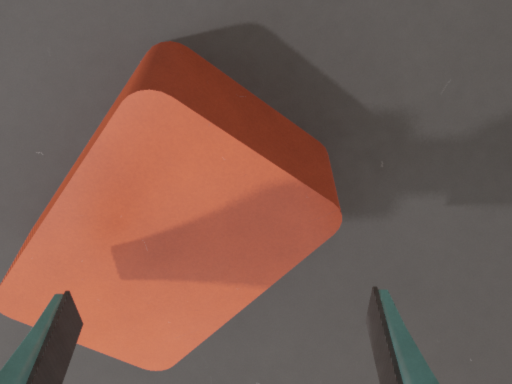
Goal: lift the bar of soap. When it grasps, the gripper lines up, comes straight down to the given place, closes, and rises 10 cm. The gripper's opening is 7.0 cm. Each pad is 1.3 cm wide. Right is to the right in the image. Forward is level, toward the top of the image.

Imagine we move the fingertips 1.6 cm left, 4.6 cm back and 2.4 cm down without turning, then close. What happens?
It slips out as the fingers close.

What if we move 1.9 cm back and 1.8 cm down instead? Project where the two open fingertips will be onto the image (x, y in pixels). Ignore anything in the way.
(111, 298) and (346, 295)

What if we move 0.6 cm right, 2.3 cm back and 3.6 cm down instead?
(144, 262) and (353, 259)

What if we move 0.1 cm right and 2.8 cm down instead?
(110, 226) and (351, 223)

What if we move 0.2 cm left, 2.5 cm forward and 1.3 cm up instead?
(9, 278) and (390, 273)

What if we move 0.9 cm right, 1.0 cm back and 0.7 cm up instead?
(116, 358) and (407, 355)

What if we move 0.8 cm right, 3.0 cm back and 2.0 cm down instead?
(145, 314) and (366, 311)
